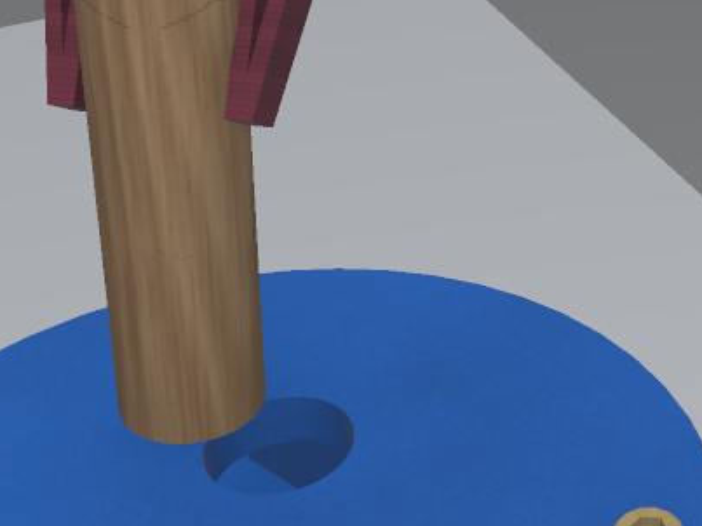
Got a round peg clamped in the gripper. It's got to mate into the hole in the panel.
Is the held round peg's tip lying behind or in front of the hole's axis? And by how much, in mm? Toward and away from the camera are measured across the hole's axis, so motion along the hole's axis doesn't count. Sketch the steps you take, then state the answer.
Tip at [193, 398], hole at [279, 443]
Gap along the axis ≈ 1.7 mm
Pushed straight in, it lands at [195, 410]
Its miss has a component of 51.0 px away from the viewer
Scale that way ≈ 5.76 px/mm
Offset = 51.0 / 5.76 = 8.9 mm
=> 8.9 mm behind

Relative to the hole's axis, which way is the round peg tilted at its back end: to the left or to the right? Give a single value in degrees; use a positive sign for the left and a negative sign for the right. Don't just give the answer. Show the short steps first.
Tip at [193, 398]
30 mm back along its center line: [173, 154]
If it were straight, that would be at [148, 156]
The difference has a component of 24.8 px to the right
At about 10.58 px/mm, that's 24.8 / 10.58 = 2.3 mm
Its back end leans asin(2.3 / 30) = 4° that way, so its tip points to the left
=> -4

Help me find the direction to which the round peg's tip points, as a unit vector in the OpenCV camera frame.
[-0.06, 0.90, 0.43]
